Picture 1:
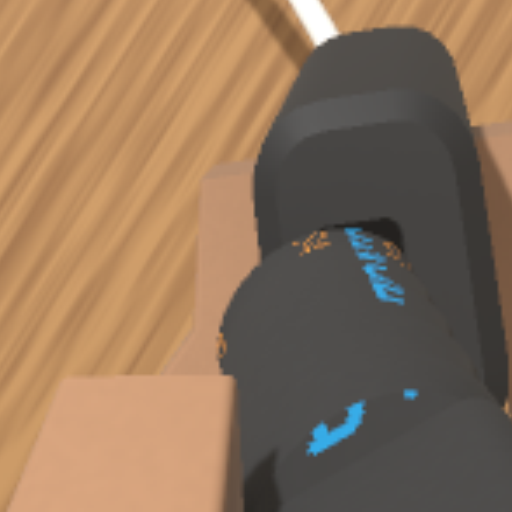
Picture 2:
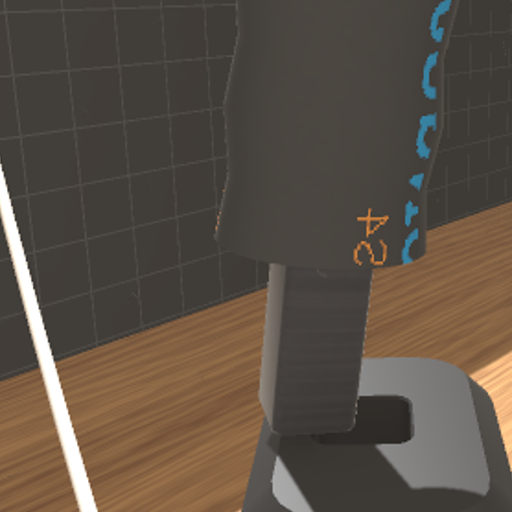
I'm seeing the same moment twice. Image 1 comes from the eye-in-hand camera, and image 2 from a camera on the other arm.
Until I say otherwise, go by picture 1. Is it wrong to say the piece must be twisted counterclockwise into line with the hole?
Yes

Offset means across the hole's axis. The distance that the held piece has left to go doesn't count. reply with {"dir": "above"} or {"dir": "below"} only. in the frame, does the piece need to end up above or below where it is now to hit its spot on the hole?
{"dir": "above"}

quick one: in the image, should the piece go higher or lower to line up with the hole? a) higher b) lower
a

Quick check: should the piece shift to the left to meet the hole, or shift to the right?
It should shift to the right.

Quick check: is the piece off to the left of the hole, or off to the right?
It's off to the left.

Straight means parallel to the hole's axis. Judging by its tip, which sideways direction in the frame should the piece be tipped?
Right
